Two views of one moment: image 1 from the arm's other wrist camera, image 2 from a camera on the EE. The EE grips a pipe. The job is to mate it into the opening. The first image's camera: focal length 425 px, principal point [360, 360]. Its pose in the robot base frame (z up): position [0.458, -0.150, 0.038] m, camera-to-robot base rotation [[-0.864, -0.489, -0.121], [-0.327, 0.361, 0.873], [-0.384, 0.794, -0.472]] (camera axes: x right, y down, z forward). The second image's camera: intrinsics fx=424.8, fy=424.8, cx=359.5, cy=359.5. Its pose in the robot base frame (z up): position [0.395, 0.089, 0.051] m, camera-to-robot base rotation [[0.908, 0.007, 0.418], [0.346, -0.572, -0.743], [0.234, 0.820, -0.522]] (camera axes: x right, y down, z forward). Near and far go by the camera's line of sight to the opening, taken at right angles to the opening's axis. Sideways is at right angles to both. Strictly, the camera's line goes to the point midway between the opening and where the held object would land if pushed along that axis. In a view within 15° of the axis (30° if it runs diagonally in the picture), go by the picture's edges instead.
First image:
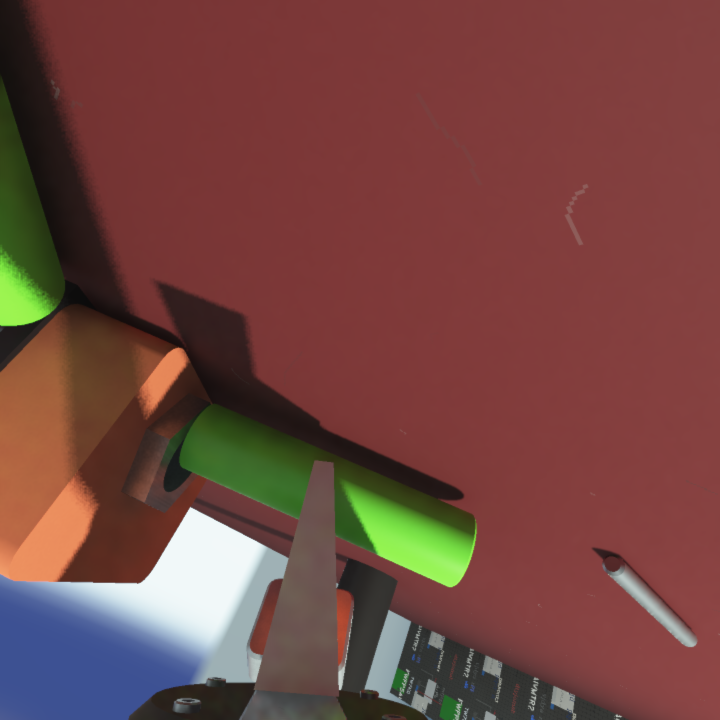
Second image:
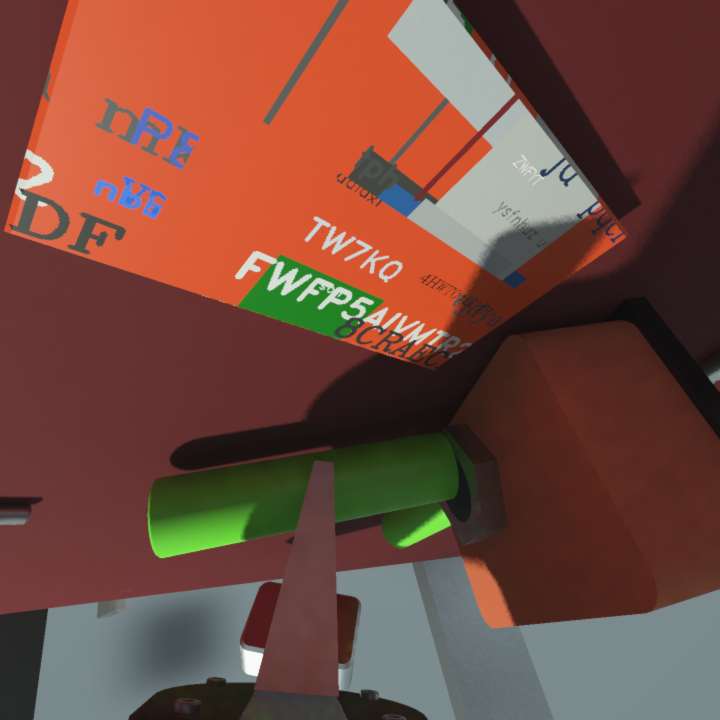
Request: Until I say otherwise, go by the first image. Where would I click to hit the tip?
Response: [200, 435]
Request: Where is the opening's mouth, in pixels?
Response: [187, 457]
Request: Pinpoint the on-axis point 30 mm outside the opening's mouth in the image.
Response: [280, 501]
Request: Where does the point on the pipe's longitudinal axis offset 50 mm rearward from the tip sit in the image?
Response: [357, 504]
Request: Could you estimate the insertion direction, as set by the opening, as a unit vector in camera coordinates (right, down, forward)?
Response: [-0.92, -0.39, 0.10]
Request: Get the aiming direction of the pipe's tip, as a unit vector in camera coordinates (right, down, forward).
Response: [-0.92, -0.38, 0.08]
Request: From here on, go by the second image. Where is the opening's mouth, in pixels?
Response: [453, 485]
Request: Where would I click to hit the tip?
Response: [443, 465]
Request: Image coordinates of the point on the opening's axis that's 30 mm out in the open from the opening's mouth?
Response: [355, 507]
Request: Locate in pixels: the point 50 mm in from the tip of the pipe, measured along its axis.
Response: [278, 495]
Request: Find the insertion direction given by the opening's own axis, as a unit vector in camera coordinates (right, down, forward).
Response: [0.97, -0.13, 0.22]
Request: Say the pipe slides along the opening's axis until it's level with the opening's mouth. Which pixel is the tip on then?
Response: [444, 464]
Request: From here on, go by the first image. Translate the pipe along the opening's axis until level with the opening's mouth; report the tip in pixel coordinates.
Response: [199, 435]
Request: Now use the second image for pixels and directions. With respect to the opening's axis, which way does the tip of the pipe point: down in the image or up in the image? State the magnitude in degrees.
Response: Down, 1°
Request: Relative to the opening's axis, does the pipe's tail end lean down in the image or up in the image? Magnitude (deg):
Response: Up, 1°
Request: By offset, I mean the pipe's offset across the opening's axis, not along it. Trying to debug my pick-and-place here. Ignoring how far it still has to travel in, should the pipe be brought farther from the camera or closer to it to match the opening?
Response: Closer
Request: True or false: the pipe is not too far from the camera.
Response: False
